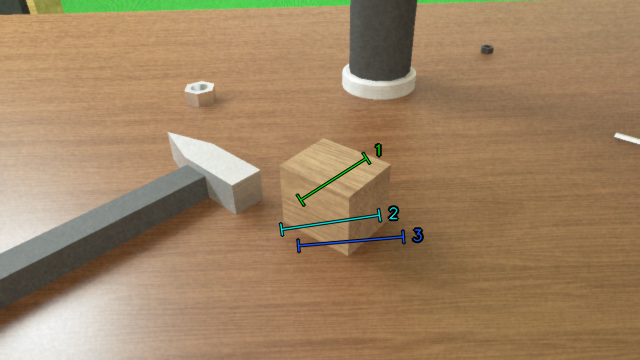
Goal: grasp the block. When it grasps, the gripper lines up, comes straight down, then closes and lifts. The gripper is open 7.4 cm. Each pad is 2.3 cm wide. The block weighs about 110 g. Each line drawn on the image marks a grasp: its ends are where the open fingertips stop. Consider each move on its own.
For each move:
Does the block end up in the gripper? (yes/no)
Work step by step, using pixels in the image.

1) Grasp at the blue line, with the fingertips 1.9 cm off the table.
Open fingertips: (298, 245) and (403, 236)
Way in: clear.
The fingers overlap it by 3.4 cm from their tips.
They meet a corner or a slope.
That's too steep for friction to hold.
Answer: no

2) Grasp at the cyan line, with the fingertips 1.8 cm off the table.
Open fingertips: (281, 229) and (379, 215)
Way in: a finger hits the block at (387, 167).
Answer: no
